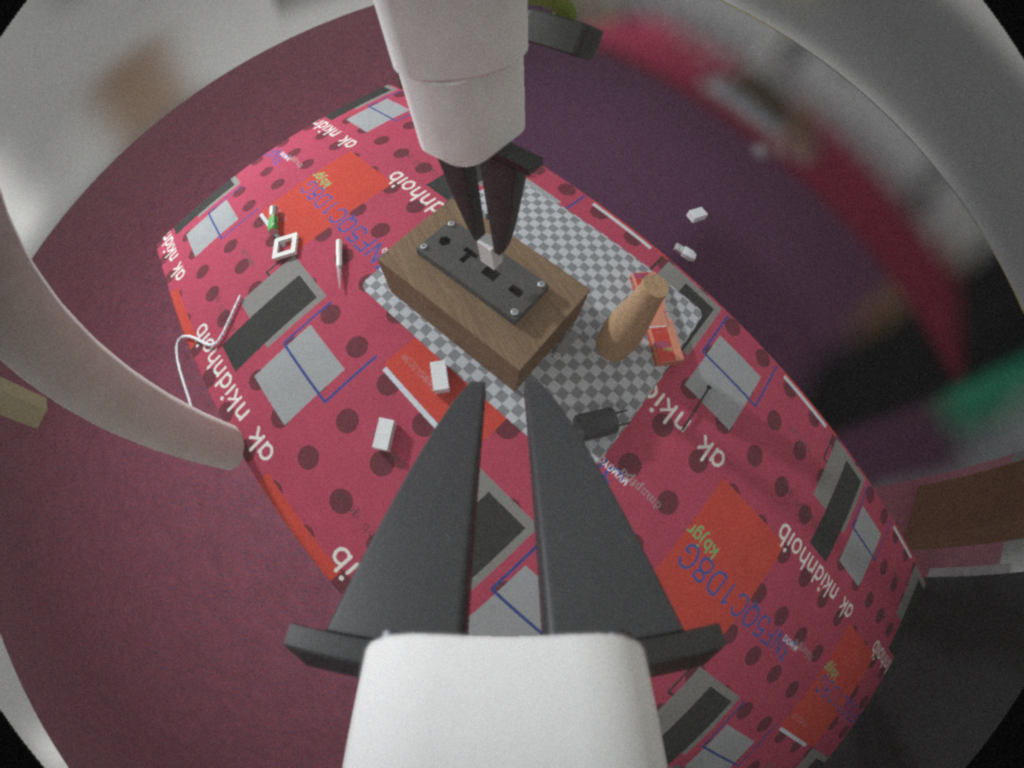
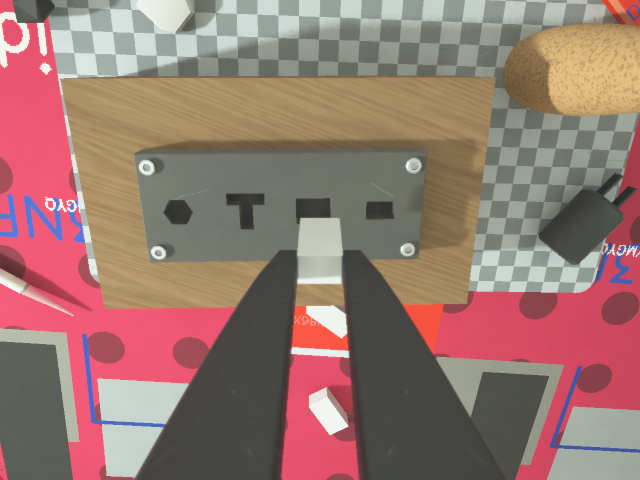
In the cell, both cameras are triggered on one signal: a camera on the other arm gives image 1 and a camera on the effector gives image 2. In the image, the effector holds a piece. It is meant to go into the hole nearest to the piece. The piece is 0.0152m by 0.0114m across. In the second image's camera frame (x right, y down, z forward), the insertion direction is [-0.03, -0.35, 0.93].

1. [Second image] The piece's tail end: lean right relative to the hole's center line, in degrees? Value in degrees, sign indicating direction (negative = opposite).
-1.9
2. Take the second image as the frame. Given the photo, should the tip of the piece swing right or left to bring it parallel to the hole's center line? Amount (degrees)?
left, 1.9°
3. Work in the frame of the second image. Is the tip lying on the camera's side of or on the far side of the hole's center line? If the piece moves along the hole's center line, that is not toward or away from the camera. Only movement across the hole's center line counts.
far side
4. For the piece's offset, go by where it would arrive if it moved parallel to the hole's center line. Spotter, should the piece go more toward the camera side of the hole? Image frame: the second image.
Yes
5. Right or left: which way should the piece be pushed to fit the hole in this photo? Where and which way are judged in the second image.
It should be pushed to the left.
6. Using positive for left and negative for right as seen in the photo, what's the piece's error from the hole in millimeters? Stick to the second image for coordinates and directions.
-2.1 mm
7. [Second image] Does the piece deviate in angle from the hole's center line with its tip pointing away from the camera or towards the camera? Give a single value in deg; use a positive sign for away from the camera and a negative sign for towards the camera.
-6.4
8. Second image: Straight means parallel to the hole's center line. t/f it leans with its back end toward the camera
false
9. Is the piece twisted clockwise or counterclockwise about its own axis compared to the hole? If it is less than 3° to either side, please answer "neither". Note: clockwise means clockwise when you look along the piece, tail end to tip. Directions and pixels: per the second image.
neither
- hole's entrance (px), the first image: [490, 272]
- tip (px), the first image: [491, 261]
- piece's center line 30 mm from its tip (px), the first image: [488, 241]
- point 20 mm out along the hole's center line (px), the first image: [491, 259]
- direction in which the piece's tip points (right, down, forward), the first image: [0.05, 0.27, 0.96]
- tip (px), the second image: [319, 230]
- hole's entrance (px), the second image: [313, 211]
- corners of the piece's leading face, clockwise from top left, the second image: [300, 217], [339, 217], [338, 243], [301, 243]
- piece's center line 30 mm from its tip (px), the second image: [319, 269]
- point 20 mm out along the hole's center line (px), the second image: [314, 225]
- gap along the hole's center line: 21.4 mm
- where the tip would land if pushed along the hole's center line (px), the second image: [318, 214]
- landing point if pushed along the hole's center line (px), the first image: [491, 275]
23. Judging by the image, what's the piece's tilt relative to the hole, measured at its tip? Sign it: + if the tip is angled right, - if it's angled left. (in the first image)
5.3°
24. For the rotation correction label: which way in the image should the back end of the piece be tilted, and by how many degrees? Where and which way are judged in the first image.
Right, 5.3°
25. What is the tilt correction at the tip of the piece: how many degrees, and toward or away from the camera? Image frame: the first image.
4.0° toward the camera
